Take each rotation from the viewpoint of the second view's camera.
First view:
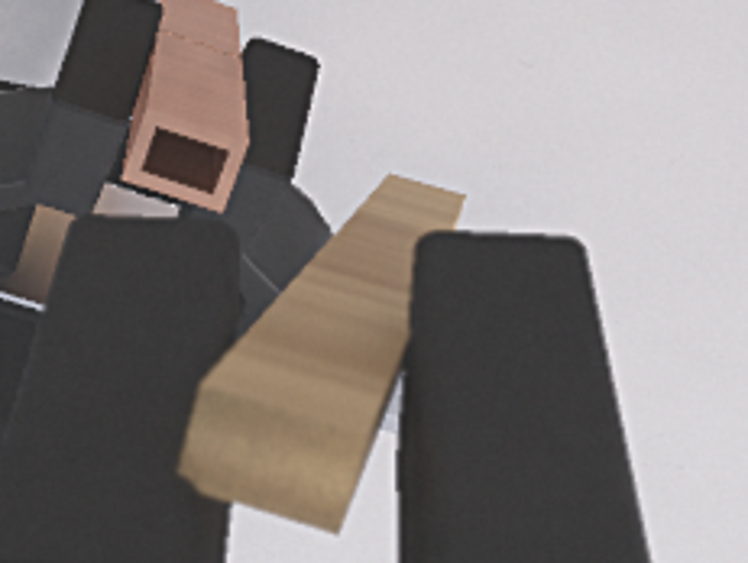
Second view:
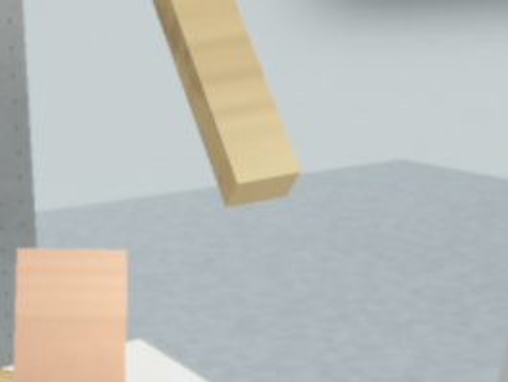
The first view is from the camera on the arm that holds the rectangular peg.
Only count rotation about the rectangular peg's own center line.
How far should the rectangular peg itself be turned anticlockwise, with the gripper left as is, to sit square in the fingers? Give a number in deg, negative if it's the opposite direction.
-12.5

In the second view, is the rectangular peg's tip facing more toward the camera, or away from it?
Toward

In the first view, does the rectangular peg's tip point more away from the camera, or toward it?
Away

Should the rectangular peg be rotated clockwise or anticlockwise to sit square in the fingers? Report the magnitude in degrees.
Clockwise, 12.5°
